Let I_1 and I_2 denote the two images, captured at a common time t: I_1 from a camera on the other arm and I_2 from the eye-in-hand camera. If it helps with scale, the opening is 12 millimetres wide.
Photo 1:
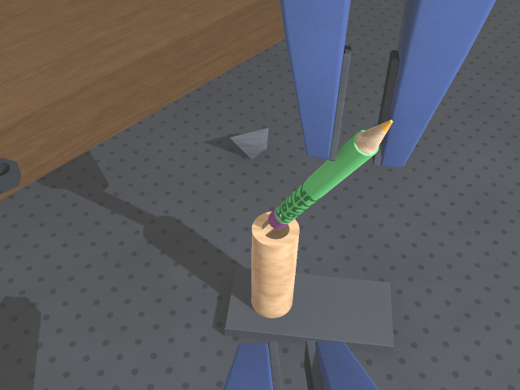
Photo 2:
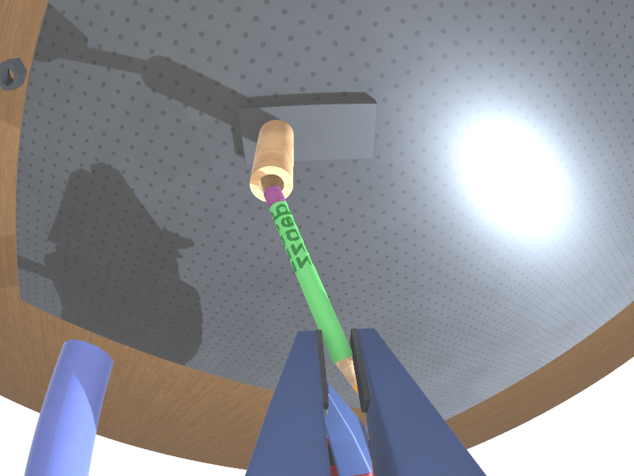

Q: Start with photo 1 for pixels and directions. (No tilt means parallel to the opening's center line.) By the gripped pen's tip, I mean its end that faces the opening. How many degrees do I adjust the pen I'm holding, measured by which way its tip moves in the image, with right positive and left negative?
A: 18°
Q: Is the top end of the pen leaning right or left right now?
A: Right
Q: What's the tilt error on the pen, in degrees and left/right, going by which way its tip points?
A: 18° left
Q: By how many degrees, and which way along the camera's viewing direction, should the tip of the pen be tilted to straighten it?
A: 24° toward the camera
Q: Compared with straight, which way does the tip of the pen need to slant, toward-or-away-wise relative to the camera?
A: Toward the camera
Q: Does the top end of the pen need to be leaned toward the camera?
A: No
